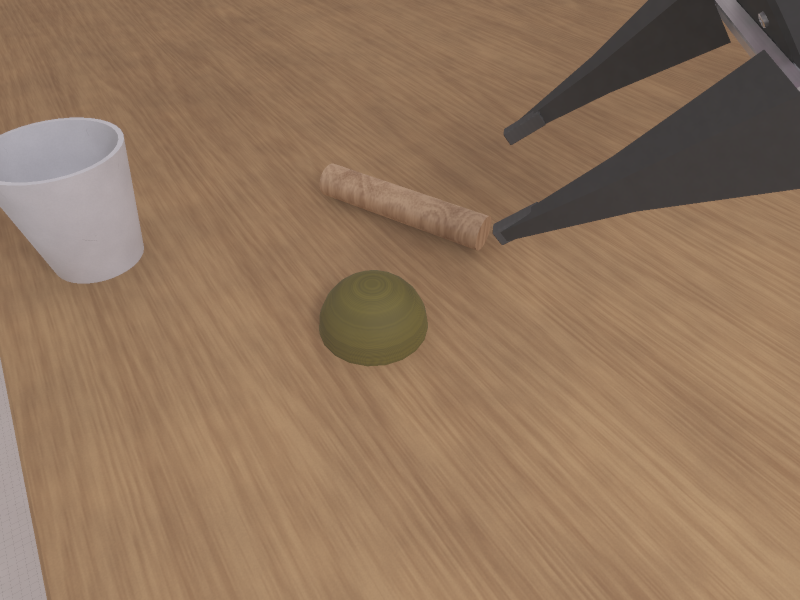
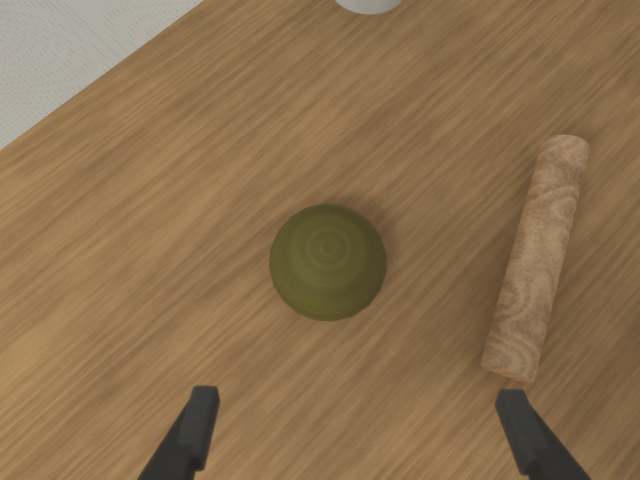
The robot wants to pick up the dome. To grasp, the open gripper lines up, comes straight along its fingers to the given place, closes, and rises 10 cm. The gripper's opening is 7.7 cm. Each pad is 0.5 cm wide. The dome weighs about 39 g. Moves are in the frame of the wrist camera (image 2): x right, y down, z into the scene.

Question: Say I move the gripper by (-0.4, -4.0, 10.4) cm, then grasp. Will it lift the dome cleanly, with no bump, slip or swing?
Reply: Yes

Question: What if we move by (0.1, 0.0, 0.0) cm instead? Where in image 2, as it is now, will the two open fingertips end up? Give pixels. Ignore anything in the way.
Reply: (222, 393) and (499, 396)

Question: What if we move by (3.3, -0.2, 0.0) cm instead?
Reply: (336, 387) and (613, 390)

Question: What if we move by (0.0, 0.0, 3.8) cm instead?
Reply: (243, 356) and (453, 359)

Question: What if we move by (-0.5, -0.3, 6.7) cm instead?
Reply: (243, 331) and (420, 333)

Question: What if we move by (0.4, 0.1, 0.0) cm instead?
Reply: (233, 398) and (510, 401)

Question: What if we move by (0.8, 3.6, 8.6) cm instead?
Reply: (277, 404) and (438, 406)

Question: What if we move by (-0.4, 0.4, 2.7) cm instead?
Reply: (227, 377) and (453, 379)

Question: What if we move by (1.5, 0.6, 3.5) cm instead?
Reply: (283, 374) and (498, 377)
